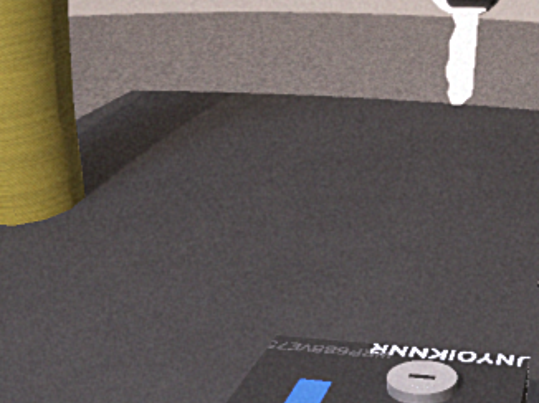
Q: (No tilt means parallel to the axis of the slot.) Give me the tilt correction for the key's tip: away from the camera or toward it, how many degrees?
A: Away from the camera, 14.9°
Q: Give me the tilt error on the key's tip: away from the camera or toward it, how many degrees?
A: Toward the camera, 14.9°
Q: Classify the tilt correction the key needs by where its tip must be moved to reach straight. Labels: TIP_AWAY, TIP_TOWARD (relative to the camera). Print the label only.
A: TIP_AWAY
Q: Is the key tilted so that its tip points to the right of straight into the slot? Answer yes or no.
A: no
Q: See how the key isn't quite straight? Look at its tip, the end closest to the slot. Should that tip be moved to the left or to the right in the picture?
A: Right
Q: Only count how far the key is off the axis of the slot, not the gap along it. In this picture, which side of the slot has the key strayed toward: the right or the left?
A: It has strayed toward the right.
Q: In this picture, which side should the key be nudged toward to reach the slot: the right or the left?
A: It should be nudged toward the left.
